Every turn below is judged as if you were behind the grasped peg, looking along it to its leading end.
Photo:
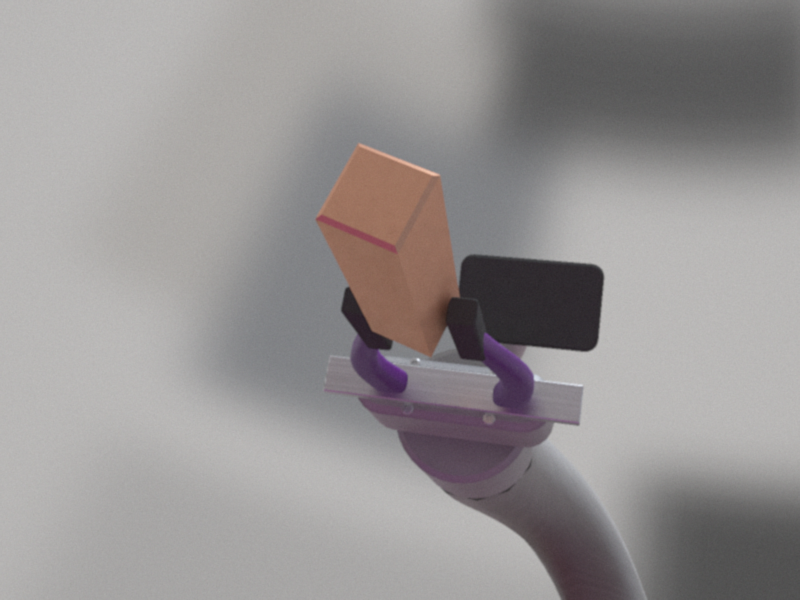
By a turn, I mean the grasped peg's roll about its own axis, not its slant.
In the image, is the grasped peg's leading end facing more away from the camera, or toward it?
toward
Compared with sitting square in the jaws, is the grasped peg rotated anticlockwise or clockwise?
anticlockwise
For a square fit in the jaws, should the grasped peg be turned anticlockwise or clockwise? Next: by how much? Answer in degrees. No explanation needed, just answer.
clockwise, 17°
